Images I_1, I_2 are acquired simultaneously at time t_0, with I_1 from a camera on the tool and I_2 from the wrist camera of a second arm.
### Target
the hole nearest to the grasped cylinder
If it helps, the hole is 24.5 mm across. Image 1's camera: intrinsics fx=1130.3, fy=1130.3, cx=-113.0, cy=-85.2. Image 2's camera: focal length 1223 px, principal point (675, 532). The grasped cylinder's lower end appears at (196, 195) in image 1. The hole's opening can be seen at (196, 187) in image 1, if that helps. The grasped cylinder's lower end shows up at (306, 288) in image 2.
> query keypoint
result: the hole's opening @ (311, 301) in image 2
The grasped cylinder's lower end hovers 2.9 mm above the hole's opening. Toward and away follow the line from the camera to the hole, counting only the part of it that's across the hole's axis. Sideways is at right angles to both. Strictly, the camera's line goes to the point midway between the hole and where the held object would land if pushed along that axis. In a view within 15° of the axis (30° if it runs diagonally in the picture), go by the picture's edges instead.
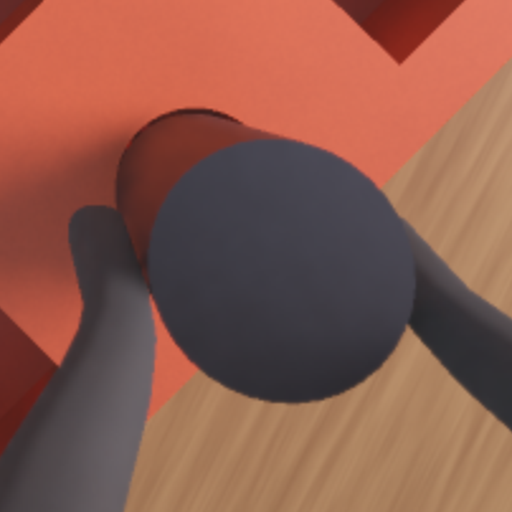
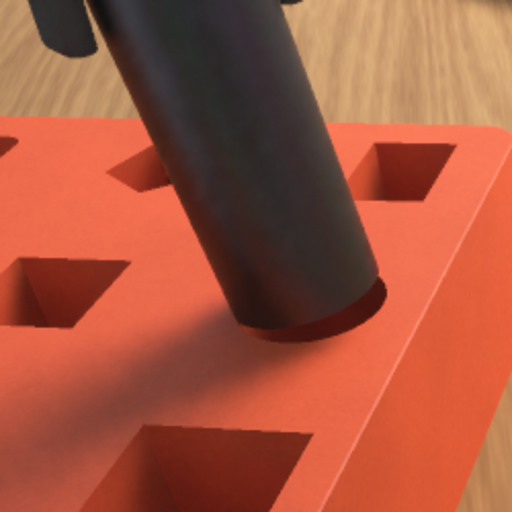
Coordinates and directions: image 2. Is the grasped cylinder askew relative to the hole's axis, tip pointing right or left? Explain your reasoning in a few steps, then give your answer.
Tip at (306, 288)
30 mm back along its center line: (230, 108)
If it were straight, that would be at (256, 107)
The difference has a component of 25.5 px left
At about 7.12 px/mm, that's 25.5 / 7.12 = 3.6 mm
Its tail end leans asin(3.6 / 30) = 7° that way, so its tip points right
=> right
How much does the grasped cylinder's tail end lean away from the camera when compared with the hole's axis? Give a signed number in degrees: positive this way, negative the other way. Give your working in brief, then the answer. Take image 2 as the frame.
If it were straight, the grasped cylinder would be seen about 61° from end-on
It's seen about 66° from end-on
Its tail end leans 66 - 61 = 5° farther from the camera, so its tip points closer to the camera
=> 5
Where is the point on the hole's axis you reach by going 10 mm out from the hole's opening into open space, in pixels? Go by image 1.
(211, 201)
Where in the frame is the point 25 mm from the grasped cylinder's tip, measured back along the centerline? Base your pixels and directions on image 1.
(219, 215)
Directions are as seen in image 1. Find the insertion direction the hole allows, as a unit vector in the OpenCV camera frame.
[0.06, 0.03, 1.00]
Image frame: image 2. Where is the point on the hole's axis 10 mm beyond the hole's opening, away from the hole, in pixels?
(296, 246)
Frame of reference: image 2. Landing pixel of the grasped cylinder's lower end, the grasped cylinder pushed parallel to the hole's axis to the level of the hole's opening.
(310, 304)
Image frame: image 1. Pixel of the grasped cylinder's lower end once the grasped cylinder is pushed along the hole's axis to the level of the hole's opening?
(192, 191)
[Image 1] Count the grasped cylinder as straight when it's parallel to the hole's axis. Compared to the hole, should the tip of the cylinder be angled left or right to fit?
Left.
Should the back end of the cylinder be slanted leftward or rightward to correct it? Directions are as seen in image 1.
It should be slanted rightward.
